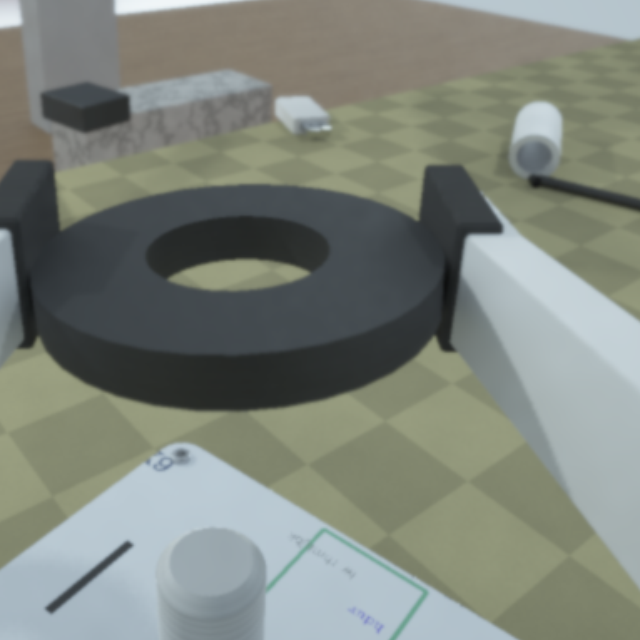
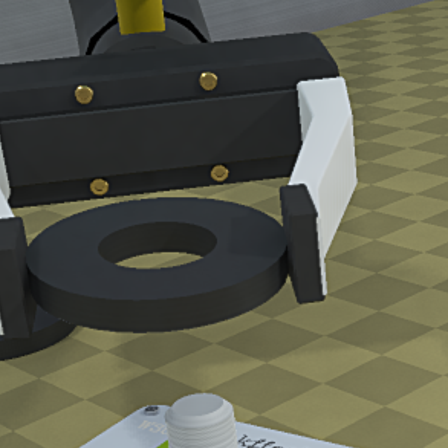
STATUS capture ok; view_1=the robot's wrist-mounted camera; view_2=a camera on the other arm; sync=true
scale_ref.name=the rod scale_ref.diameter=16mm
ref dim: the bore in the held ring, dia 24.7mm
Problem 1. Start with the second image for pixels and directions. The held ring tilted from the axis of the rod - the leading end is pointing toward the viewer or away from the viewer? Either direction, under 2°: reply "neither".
away
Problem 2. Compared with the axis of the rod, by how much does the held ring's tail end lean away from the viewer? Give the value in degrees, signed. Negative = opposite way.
-4
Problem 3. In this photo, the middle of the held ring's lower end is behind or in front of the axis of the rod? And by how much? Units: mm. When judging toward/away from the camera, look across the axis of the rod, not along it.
in front, 12 mm
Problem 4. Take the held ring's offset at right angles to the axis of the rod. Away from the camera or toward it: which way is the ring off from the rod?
toward
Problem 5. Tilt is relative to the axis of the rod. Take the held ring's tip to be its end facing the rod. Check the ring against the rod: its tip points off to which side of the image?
Left
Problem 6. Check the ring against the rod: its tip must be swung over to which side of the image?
Right
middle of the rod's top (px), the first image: (211, 560)
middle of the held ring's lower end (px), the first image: (239, 296)
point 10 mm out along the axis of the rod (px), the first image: (210, 507)
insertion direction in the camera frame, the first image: [-0.02, 0.91, 0.42]
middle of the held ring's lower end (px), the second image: (160, 275)
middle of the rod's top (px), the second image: (197, 404)
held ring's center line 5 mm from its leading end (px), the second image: (158, 253)
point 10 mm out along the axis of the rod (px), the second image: (192, 365)
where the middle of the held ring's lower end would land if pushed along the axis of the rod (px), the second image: (183, 429)
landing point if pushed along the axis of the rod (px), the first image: (237, 498)
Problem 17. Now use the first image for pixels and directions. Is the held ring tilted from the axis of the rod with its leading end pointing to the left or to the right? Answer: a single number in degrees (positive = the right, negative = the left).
3
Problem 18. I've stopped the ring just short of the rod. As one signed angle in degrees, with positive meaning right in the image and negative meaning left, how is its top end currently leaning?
-3°
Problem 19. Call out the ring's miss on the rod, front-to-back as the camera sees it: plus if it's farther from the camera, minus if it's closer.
+12 mm
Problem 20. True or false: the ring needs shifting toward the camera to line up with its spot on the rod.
True
